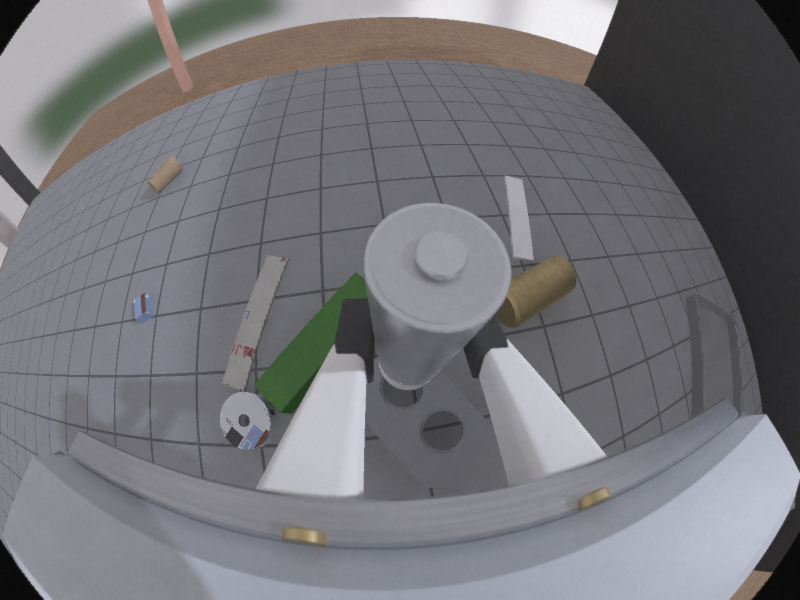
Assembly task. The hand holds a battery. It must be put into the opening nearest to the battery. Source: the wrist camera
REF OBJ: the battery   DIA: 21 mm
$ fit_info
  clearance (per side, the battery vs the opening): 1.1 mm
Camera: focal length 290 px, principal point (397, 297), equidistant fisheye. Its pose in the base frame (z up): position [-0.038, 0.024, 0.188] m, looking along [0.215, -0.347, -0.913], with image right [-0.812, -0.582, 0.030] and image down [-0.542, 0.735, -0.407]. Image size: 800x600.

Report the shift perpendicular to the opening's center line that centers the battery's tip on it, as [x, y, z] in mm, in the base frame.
[-2.5, 1.2, 0.0]
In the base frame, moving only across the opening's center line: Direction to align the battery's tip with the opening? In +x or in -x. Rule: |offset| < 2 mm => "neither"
-x
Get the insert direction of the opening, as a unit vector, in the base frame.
[0.00, 0.00, -1.00]
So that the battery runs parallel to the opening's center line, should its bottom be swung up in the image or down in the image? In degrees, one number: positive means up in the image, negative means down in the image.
0
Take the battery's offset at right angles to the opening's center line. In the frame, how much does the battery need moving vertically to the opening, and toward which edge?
2 mm, toward the bottom edge
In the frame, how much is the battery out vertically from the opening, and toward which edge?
2 mm, toward the top edge
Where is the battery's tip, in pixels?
(408, 361)
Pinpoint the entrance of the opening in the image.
(403, 386)
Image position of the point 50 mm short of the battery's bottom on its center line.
(424, 311)
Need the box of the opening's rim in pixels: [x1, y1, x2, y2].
[383, 366, 423, 407]
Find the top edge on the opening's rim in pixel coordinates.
(403, 366)
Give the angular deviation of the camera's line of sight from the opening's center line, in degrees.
7°
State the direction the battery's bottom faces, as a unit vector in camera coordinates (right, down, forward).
[-0.03, 0.41, 0.91]
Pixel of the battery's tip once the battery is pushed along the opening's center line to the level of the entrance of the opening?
(401, 382)
